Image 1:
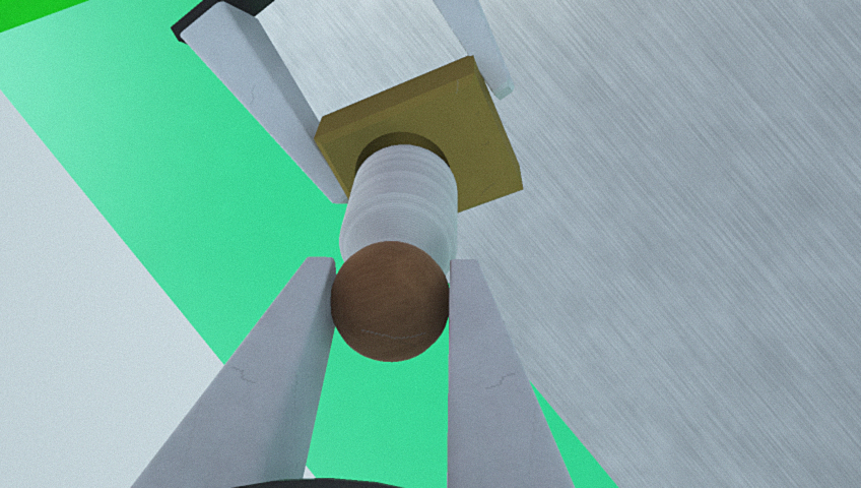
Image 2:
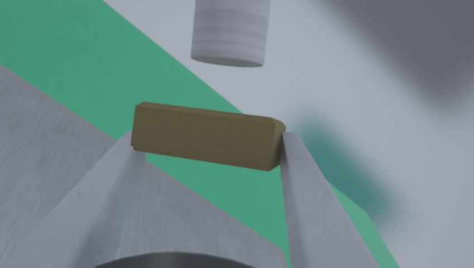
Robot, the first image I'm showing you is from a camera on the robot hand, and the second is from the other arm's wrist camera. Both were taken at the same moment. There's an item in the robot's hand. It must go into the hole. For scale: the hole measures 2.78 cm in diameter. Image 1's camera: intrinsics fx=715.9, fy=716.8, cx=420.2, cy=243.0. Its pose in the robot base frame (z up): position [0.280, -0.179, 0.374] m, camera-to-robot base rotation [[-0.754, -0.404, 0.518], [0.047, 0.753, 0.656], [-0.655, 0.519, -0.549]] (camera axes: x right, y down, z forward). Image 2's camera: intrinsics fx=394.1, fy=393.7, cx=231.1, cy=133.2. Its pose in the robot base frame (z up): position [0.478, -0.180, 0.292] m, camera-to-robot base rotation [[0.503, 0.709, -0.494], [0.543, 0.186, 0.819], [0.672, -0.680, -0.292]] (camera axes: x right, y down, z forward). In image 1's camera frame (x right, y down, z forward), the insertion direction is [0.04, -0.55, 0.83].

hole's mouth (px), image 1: [402, 176]
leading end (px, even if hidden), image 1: [405, 192]
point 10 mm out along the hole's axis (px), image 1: [400, 193]
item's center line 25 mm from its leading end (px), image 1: [398, 240]
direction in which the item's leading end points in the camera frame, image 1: [0.04, -0.51, 0.86]
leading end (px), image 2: [227, 62]
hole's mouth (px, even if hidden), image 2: [232, 114]
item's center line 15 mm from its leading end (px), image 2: [231, 21]
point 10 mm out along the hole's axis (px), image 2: [236, 87]
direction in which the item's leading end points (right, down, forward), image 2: [-0.10, 0.99, 0.07]
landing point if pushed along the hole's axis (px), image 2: [220, 112]
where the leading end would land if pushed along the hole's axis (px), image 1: [408, 159]

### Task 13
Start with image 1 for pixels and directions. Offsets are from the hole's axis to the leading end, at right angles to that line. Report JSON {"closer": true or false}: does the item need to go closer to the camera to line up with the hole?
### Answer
{"closer": false}

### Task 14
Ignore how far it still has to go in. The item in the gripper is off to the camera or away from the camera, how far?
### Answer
To the camera, 5.4 mm.

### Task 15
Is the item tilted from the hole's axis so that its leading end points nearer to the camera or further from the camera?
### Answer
further

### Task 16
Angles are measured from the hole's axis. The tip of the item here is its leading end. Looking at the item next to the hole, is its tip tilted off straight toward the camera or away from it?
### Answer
Its tip is tilted off away from the camera.

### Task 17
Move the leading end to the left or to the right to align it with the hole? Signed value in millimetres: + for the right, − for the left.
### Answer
-1.2

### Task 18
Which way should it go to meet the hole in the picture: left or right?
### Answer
Left
